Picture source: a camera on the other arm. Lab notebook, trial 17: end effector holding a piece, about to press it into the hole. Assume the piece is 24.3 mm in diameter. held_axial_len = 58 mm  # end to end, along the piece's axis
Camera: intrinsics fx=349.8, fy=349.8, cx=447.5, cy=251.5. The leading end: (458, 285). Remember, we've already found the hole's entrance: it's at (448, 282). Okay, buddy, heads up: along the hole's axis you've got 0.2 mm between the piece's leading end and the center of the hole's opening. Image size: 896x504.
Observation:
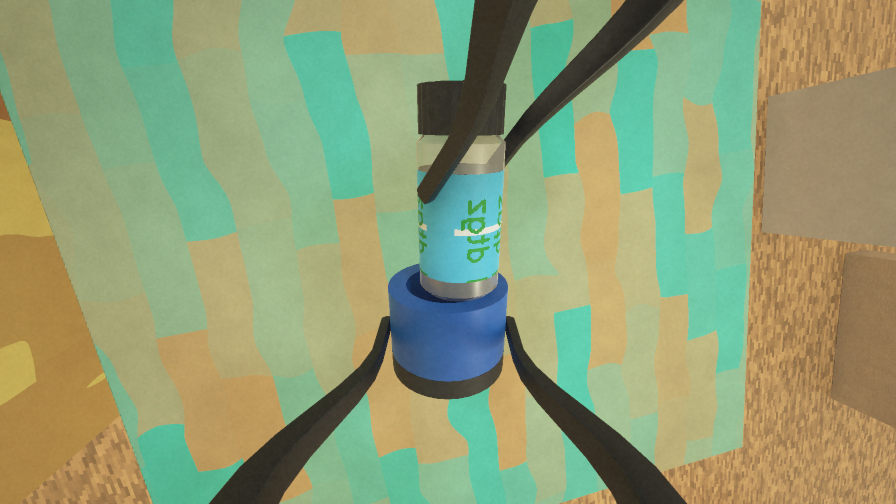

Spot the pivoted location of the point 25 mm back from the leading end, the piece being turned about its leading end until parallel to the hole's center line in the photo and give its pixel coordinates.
(459, 208)
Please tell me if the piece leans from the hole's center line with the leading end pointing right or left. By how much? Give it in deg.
0°
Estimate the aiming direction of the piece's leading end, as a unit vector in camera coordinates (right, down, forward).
[0.00, 0.93, 0.36]
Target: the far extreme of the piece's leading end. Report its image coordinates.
(458, 272)
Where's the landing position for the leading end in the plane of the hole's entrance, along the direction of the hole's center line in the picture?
(458, 286)
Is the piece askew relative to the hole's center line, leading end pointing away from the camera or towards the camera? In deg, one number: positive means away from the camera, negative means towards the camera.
0
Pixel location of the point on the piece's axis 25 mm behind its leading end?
(459, 208)
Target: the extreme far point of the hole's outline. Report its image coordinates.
(448, 266)
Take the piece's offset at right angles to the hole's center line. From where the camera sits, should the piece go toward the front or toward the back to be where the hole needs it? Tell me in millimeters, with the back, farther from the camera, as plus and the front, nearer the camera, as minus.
+3 mm
